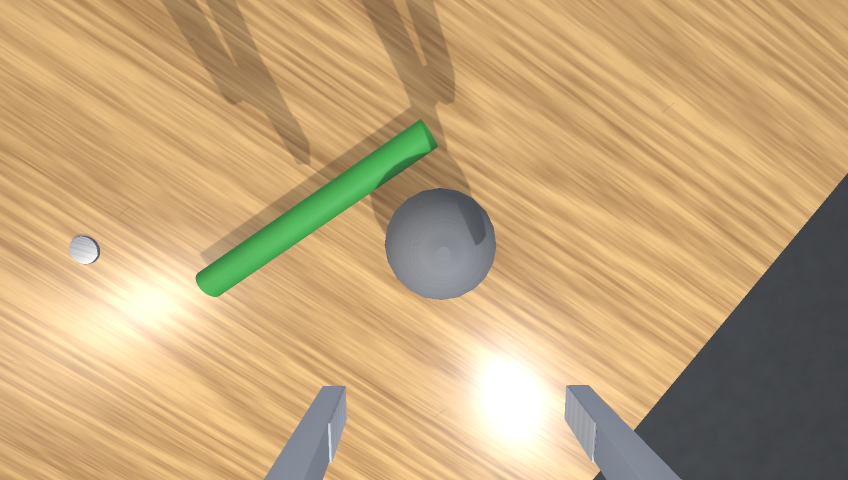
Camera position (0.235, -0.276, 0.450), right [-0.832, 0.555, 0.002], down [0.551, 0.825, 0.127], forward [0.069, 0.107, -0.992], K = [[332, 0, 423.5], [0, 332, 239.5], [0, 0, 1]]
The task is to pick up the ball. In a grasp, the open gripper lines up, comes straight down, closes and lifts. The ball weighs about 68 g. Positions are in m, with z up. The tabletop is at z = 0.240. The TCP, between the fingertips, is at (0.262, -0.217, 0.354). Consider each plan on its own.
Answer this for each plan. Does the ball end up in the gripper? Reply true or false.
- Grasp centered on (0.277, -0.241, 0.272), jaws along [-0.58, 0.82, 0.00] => false
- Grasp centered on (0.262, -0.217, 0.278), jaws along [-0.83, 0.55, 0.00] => false
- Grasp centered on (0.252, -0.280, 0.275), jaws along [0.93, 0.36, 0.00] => false
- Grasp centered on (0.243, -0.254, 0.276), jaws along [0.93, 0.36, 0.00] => true
